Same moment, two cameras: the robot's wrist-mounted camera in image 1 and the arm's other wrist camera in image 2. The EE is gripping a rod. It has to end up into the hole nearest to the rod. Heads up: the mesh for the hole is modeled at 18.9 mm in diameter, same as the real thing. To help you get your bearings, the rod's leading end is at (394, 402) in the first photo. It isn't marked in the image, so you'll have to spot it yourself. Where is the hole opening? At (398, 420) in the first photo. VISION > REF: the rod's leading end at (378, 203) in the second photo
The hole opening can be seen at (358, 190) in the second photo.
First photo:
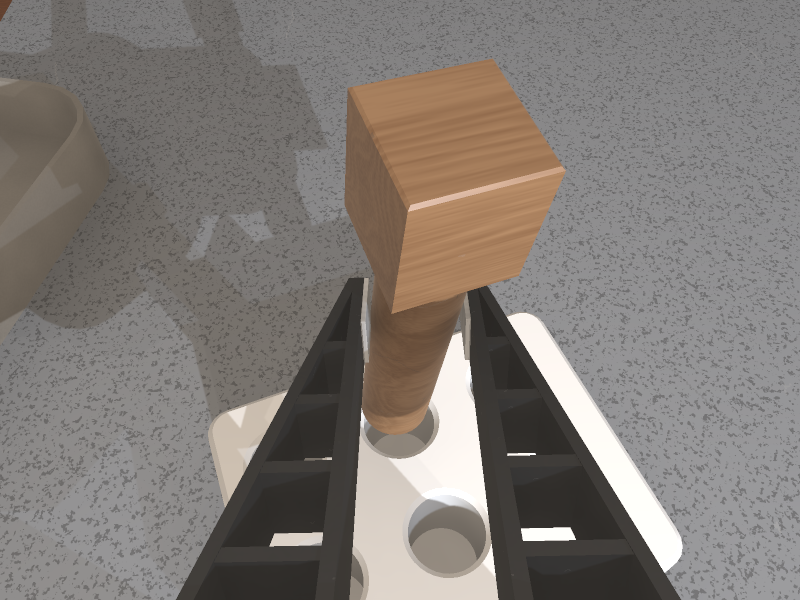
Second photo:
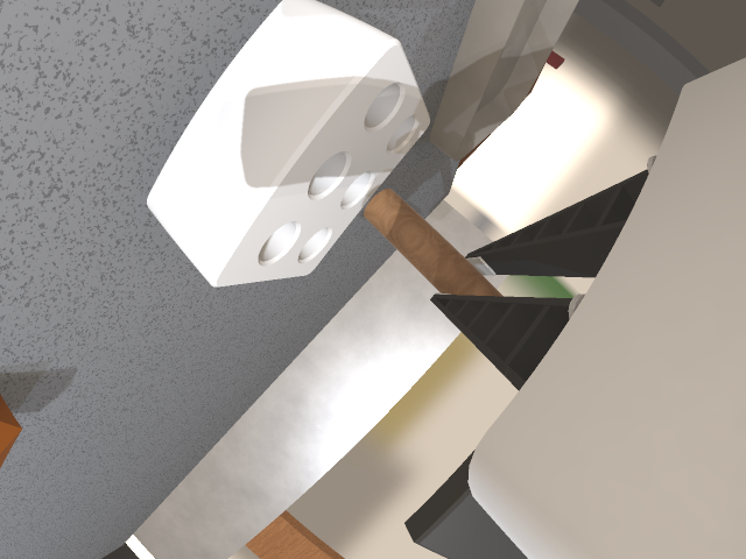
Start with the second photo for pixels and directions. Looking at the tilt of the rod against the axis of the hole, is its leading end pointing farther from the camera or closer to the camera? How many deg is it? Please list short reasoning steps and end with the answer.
If it were straight, the rod would be seen about 73° from end-on
It's seen about 66° from end-on
Its rear end leans 73 - 66 = 7° closer to the camera, so its leading end points farther from the camera
Answer: 7° farther
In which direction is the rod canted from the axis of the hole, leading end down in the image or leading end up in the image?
up
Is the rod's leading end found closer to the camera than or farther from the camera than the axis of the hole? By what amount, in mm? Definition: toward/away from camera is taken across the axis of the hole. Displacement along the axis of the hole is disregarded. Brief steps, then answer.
The second photo: leading end at (378, 203), hole at (358, 190)
The first photo: leading end at (394, 402), hole at (398, 420)
Let g be the gap along the axis, d the offset away from the second photo's camera, and s the offset downward in the second photo
s ≈ -1.2 mm
In the second photo it looks 10.4 mm out along the axis: 0.94 g + 0.35 d = 10.4
In the first photo it looks 4.5 mm out along the axis: 0.45 g + 0.86 d + 0.25 s = 4.5
Solving: g = 11.2 mm, d = -0.3 mm
Answer: 0.3 mm closer
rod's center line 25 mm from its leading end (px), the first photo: (403, 360)
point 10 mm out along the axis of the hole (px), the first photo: (398, 402)
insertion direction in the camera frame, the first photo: [0.01, 0.60, 0.80]
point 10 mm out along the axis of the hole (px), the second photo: (374, 204)
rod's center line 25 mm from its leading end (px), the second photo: (419, 242)
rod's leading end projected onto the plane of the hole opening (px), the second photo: (359, 188)
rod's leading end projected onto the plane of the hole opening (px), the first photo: (395, 423)
